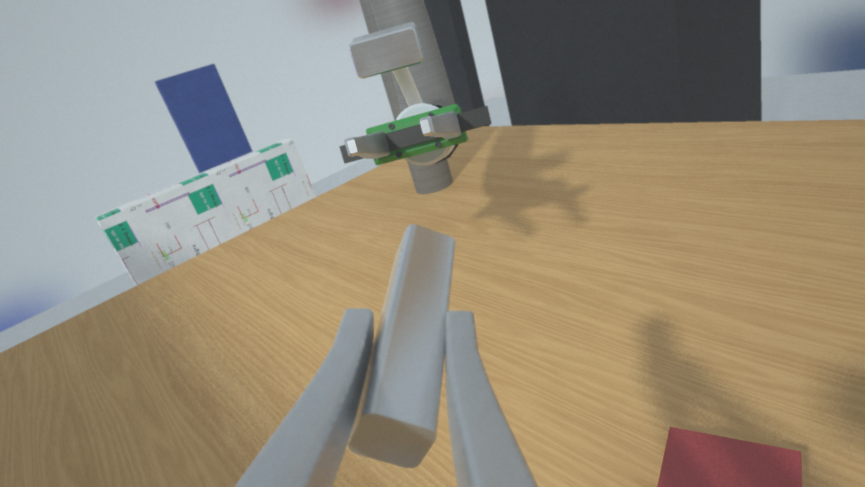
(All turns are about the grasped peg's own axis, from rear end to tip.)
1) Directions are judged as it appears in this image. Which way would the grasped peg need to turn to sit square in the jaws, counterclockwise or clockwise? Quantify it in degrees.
19 degrees counterclockwise
